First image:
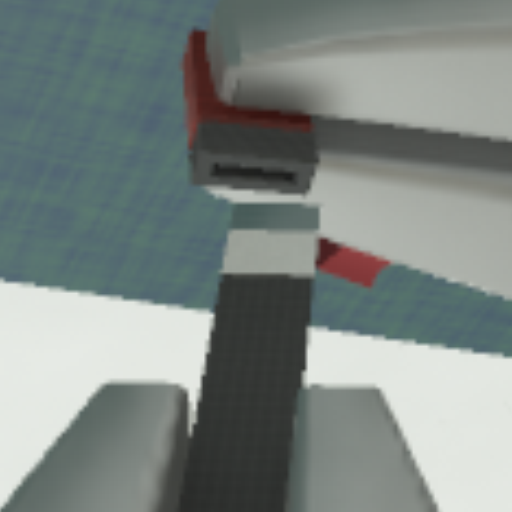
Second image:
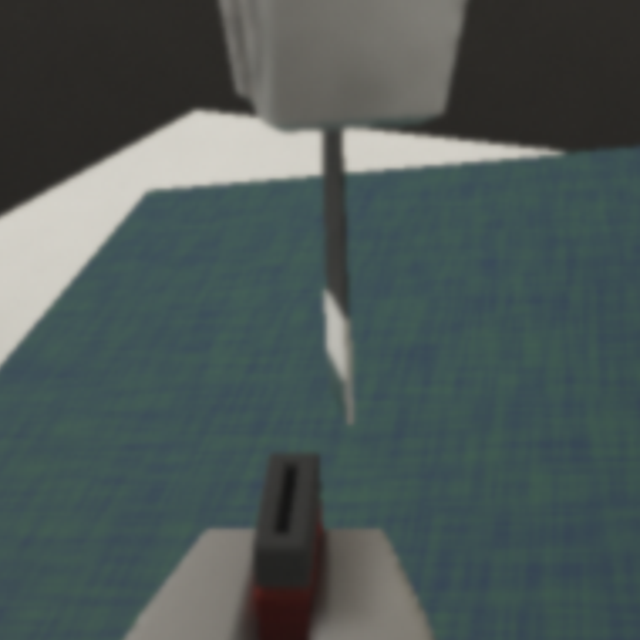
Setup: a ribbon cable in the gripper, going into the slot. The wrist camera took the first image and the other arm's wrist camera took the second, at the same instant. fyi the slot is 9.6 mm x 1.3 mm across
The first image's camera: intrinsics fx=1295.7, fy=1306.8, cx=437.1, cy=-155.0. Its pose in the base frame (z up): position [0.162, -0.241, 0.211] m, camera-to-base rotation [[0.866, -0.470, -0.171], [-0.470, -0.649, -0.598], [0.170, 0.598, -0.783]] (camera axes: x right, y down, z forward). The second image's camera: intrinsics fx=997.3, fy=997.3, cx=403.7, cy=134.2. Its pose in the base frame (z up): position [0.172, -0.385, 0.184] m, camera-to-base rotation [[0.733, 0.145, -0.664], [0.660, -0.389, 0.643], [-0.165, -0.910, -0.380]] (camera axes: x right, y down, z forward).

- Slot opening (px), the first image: [255, 174]
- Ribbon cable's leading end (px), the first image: [277, 206]
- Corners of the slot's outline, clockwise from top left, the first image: [215, 165], [298, 173], [295, 182], [212, 174]
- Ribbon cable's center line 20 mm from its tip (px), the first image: [256, 358]
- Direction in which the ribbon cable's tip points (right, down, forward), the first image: [-0.01, -0.43, 0.90]
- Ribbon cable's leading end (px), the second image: [340, 403]
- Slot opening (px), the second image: [287, 496]
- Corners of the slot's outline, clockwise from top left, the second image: [286, 463], [298, 463], [288, 531], [275, 531]
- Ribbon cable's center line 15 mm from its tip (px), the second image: [335, 253]
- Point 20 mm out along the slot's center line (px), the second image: [278, 325]
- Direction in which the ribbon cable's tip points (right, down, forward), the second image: [0.02, 0.98, 0.18]
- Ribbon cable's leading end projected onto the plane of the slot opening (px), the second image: [343, 495]
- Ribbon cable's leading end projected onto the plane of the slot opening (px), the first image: [266, 135]
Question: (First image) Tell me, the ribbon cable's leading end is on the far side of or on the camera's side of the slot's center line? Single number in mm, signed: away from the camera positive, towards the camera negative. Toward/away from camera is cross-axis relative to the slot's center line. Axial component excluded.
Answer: -5.2
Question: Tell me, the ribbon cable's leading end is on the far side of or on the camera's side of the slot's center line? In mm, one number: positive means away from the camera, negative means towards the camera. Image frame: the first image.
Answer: -5.2
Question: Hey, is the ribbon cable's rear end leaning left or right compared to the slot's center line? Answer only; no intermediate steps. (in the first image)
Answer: Left
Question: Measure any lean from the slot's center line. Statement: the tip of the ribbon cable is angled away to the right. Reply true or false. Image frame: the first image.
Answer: true
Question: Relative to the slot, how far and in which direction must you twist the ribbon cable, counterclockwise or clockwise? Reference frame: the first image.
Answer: Twist it 15° clockwise.
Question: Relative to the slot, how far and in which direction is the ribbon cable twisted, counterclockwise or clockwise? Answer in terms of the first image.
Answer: It's twisted 15° counterclockwise.
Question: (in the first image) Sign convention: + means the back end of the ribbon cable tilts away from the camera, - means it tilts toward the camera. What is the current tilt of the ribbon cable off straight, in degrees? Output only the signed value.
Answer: -3
